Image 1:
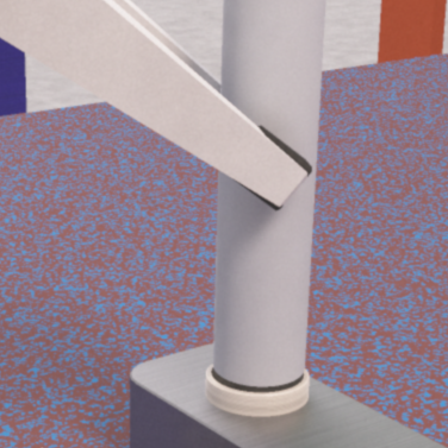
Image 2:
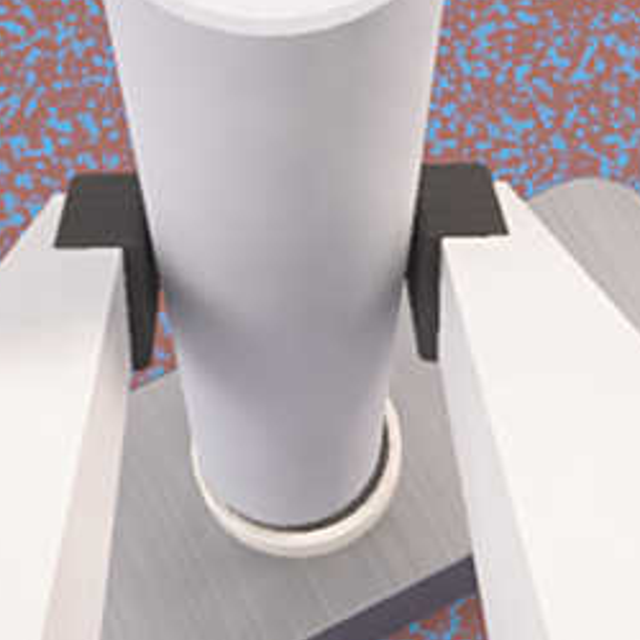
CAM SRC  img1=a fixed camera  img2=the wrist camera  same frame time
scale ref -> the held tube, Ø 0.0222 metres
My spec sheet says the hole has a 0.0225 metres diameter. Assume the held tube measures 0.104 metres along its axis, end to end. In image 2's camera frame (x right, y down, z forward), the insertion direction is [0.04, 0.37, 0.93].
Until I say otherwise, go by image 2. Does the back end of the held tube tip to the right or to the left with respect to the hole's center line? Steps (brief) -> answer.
Tip at [287, 434]
50 mm back along its center line: [282, 256]
If it were straight, that would be at [256, 255]
The difference has a component of 25.3 px to the right
At about 11.16 px/mm, that's 25.3 / 11.16 = 2.3 mm
Its back end leans asin(2.3 / 50) = 3° that way, so its tip points to the left
Answer: right

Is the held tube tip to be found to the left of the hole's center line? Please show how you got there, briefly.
Tip at [287, 434], hole at [295, 442]
Gap along the axis ≈ 1.6 mm
Pushed straight in, it lands at [288, 439]
Its miss has a component of 6.9 px to the left
Scale that way ≈ 8.37 px/mm
Offset = 6.9 / 8.37 = 0.8 mm
Answer: yes

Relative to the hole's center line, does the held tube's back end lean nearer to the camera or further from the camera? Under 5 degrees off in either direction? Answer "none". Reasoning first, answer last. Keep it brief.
If it were straight, the held tube would be seen about 19° from end-on
It's seen about 19° from end-on
Its back end leans 19 - 19 = 0°
Answer: none

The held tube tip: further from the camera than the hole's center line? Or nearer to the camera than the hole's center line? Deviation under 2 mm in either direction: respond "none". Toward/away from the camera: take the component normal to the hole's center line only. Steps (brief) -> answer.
Image 2: tip at [287, 434], hole at [295, 442]
Image 1: tip at [258, 365], hole at [257, 373]
Let g be the gap along the axis, d the offset away from image 2's camera, and s the offset to the right in image 2
s ≈ -0.8 mm
In image 2 it looks 1.1 mm out along the axis: 0.32 g + 0.95 d + 0.01 s = 1.1
In image 1 it looks 1.8 mm out along the axis: 0.91 g + 0.15 d - 0.38 s = 1.8
Solving: g = 1.5 mm, d = 0.6 mm
Answer: none

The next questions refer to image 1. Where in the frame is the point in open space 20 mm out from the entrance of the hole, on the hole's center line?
[260, 296]

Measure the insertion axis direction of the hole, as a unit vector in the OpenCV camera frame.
[0.01, 0.93, 0.38]

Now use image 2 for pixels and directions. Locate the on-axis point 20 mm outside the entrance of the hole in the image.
[286, 383]

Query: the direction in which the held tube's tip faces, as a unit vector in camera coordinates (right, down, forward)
[0.00, 0.37, 0.93]

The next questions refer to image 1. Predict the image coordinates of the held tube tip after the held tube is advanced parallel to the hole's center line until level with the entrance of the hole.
[258, 371]
